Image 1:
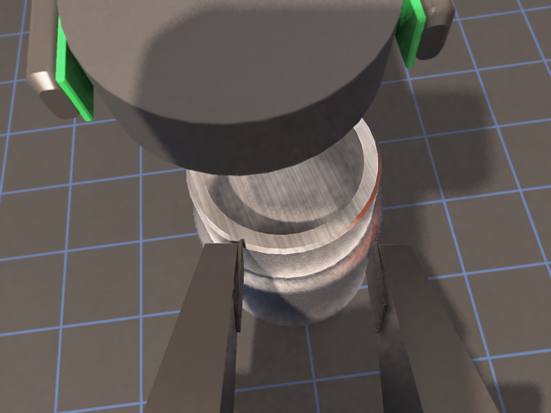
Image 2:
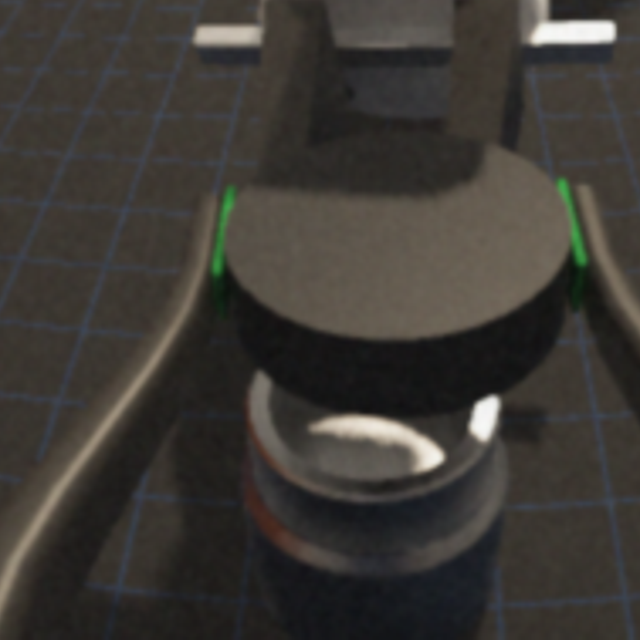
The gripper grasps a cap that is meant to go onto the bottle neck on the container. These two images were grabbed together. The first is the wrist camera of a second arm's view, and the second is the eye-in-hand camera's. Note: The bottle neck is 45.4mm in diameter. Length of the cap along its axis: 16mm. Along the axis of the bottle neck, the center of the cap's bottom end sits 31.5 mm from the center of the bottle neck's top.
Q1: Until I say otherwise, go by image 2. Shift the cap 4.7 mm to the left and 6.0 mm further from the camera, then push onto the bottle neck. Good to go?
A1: No. Swing the cap's top 4° nearer to the camera, pivoting on its leading end. Then make that move, and slide it straight on.
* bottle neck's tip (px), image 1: [282, 159]
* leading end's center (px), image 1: [241, 46]
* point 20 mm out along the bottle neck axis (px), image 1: [276, 107]
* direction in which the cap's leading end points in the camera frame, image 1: [0.03, 0.36, 0.93]
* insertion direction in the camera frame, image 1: [0.07, 0.41, 0.91]
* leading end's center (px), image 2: [400, 302]
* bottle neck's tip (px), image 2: [372, 398]
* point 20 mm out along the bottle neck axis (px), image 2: [370, 324]
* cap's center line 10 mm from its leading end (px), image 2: [398, 253]
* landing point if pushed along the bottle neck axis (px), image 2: [399, 423]
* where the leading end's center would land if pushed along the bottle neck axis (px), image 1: [258, 141]
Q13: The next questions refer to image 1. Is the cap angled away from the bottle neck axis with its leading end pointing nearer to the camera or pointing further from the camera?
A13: further
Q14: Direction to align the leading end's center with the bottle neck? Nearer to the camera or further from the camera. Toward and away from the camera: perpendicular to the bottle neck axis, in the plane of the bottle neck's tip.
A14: nearer
